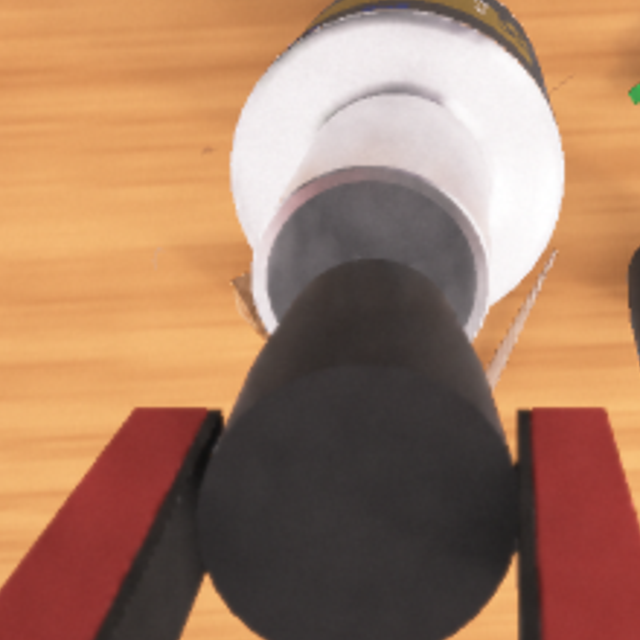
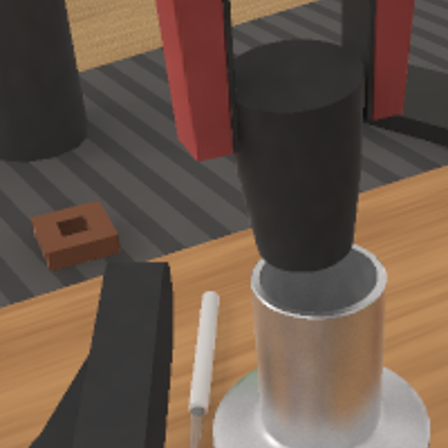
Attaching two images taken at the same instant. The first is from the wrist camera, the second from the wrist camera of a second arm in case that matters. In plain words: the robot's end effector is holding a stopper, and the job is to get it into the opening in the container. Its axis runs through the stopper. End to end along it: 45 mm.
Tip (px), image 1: (371, 344)
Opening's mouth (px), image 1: (371, 281)
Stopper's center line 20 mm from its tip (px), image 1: (367, 407)
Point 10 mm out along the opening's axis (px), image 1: (364, 310)
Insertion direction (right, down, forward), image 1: [-0.02, -0.22, 0.97]
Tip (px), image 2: (305, 240)
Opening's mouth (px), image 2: (318, 275)
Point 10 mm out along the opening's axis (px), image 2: (317, 241)
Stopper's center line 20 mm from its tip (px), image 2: (299, 172)
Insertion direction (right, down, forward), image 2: [0.04, 0.77, 0.64]
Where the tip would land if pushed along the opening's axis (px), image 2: (305, 262)
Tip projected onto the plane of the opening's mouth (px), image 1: (375, 324)
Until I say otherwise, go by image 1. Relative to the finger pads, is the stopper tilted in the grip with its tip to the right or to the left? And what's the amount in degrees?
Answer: Left, 5°
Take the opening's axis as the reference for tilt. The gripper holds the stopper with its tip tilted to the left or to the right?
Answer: The tip is tilted to the left.
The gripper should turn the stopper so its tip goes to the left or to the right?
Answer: So the tip goes to the right.
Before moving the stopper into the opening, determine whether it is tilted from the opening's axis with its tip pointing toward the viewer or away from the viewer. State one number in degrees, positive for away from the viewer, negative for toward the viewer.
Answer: 5
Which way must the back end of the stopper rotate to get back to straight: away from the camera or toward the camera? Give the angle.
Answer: Away from the camera, 5°
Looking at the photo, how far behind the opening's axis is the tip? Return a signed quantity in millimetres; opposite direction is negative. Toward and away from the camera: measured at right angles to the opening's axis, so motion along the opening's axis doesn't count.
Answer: 6.0
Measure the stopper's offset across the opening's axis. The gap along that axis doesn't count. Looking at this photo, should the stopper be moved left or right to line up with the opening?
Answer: It should be moved left.
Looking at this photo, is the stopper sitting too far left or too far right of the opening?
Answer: It's sitting too far right.
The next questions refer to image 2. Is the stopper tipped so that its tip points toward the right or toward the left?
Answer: Its tip points toward the right.
